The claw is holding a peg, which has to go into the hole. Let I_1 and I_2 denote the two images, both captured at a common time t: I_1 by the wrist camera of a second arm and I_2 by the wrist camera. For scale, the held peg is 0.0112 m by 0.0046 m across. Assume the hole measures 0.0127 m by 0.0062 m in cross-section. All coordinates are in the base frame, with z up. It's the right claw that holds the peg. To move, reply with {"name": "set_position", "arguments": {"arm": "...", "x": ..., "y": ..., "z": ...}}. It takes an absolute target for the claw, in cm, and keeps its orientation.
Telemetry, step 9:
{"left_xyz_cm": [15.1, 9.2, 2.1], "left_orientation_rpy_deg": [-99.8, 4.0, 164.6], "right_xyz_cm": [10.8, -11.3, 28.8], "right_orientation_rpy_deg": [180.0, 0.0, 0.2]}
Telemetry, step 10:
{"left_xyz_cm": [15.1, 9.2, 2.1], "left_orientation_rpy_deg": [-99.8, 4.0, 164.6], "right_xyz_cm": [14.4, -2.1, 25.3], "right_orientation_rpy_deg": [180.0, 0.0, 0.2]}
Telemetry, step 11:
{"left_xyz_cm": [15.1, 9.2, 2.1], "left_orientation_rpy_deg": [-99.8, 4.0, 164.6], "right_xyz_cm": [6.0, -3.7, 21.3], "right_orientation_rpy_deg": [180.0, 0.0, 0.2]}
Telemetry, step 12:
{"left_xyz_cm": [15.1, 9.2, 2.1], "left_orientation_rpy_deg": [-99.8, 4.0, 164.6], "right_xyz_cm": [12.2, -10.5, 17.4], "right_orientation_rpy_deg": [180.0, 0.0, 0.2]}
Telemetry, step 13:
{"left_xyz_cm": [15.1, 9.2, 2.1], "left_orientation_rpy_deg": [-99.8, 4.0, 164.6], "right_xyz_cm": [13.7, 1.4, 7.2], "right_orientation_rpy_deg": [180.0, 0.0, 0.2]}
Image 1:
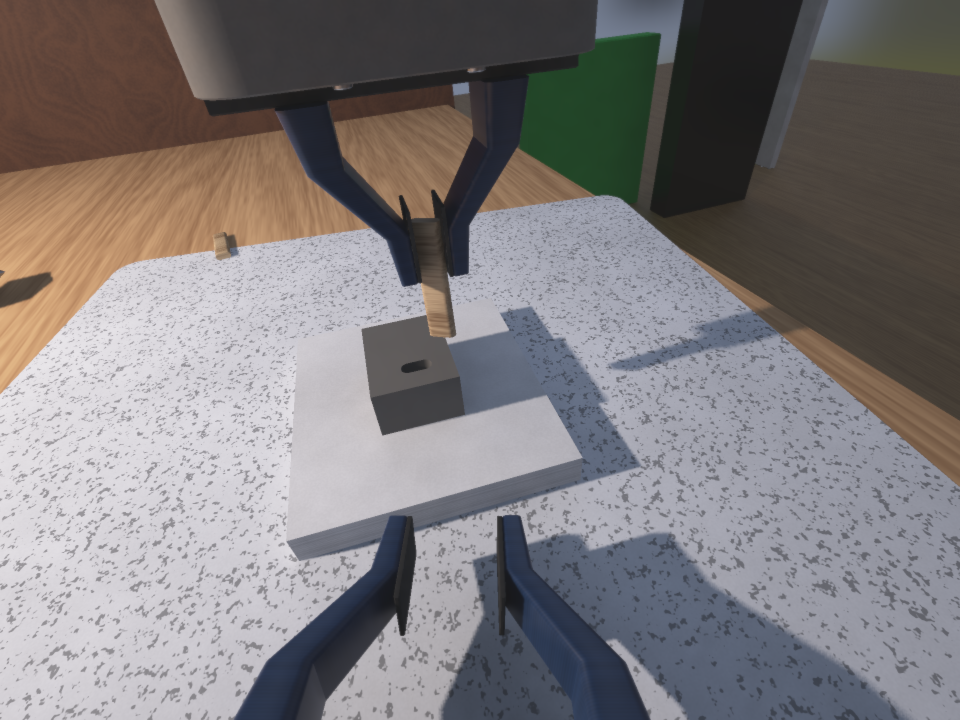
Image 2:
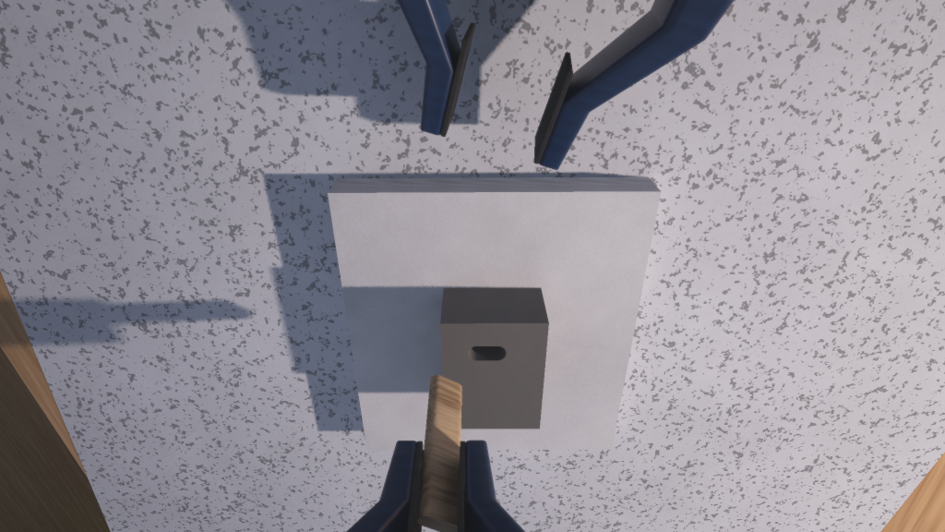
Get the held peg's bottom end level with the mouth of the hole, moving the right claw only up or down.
{"name": "set_position", "arguments": {"arm": "right", "x": 13.7, "y": 1.4, "z": 6.3}}
